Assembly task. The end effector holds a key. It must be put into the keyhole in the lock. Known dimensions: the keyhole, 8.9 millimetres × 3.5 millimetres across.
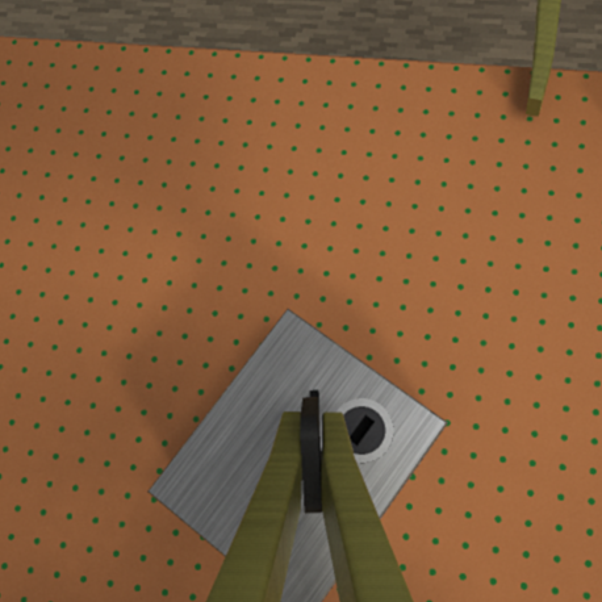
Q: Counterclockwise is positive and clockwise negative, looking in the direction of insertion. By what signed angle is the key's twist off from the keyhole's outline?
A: +38°
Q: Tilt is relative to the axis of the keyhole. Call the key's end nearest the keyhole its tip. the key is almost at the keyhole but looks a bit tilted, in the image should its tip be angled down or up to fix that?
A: its tip should be angled down.
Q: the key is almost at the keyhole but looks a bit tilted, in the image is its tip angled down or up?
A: its tip is angled up.
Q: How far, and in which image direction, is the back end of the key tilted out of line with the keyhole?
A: 6° to the right
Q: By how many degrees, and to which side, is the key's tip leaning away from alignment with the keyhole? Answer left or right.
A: 6 degrees, left
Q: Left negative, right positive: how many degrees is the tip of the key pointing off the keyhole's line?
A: -6°
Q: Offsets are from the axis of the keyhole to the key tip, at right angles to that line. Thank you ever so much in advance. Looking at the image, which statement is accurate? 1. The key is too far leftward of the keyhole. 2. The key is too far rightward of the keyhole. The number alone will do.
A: 1
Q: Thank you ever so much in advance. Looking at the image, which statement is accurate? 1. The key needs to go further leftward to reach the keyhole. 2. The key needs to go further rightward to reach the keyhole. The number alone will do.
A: 2
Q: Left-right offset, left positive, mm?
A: 14 mm
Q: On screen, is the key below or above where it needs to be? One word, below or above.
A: above
